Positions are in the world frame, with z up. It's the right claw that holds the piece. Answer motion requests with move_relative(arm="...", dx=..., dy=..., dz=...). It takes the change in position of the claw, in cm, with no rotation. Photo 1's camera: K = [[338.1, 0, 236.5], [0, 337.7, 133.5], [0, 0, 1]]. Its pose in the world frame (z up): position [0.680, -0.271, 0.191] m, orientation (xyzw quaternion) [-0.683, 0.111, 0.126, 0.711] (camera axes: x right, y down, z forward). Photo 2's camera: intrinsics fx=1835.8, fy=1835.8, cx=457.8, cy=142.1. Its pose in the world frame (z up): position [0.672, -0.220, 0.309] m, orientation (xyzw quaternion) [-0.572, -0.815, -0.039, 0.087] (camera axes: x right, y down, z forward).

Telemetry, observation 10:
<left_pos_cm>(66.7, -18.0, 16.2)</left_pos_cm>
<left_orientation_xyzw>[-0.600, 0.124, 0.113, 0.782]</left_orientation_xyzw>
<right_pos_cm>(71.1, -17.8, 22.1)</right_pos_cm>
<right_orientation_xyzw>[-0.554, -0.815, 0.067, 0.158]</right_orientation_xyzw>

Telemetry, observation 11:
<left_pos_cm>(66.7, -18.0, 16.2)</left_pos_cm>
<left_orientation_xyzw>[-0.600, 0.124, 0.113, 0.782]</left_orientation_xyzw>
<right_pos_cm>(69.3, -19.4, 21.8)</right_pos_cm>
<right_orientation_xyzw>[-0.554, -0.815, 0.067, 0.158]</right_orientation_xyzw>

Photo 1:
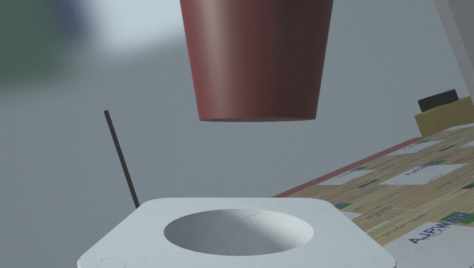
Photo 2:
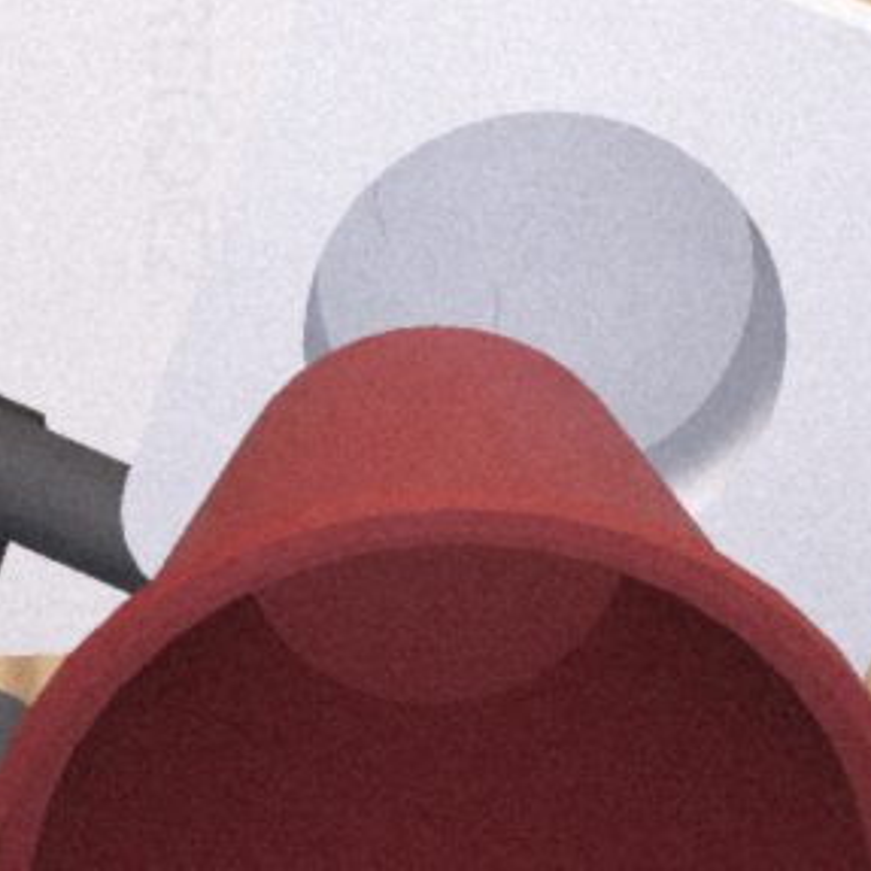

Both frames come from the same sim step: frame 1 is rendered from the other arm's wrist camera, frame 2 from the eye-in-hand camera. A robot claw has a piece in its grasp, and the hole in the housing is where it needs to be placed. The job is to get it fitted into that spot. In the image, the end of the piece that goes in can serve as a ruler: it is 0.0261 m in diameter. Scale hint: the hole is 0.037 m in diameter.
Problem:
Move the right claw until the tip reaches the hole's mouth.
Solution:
move_relative(arm="right", dx=-1.3, dy=0.9, dz=-2.3)

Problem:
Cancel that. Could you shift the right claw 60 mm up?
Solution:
move_relative(arm="right", dx=0.0, dy=0.0, dz=6.0)
